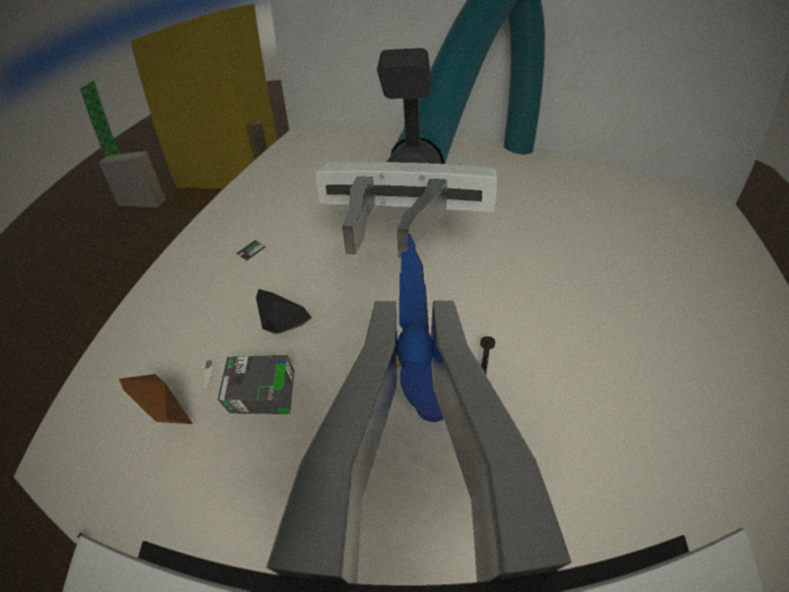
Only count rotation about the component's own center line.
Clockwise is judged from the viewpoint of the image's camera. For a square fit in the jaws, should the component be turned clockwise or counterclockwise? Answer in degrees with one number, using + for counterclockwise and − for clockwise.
-22
